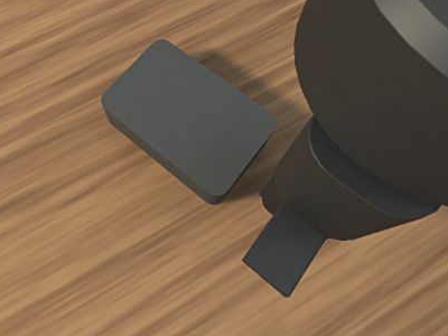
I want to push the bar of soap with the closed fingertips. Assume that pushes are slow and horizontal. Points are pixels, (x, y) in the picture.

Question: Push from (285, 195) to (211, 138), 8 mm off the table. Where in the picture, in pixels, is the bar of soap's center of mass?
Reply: (186, 118)

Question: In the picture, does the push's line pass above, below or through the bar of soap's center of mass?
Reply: Through it

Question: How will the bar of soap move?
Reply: It slides along with almost no turn.
